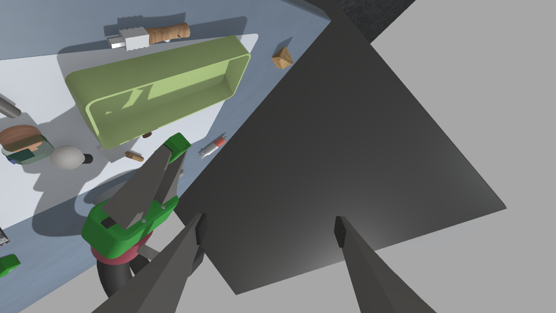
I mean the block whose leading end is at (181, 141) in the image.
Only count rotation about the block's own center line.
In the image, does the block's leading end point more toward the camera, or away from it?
Toward
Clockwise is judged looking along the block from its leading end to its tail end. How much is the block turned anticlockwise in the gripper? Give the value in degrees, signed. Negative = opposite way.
+8
